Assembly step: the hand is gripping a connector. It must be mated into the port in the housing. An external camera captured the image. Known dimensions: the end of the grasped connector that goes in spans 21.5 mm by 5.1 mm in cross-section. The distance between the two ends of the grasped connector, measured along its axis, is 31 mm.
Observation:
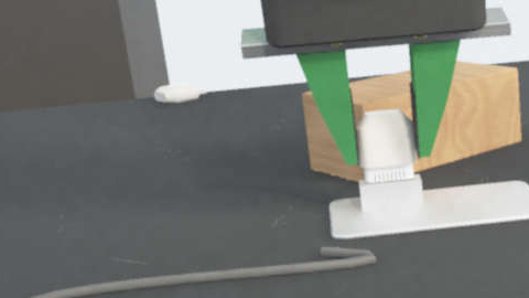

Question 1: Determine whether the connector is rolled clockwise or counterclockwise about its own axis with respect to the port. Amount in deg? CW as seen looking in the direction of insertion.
0°
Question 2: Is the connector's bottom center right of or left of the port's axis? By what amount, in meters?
0.0000 m
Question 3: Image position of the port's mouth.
(389, 180)
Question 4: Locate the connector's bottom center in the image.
(389, 179)
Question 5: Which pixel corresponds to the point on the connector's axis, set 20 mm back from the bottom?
(385, 136)
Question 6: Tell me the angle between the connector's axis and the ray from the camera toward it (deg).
75
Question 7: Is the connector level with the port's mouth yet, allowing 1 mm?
Yes
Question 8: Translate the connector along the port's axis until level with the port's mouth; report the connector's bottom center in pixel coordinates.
(389, 180)
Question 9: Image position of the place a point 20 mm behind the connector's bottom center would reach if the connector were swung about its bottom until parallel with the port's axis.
(385, 136)
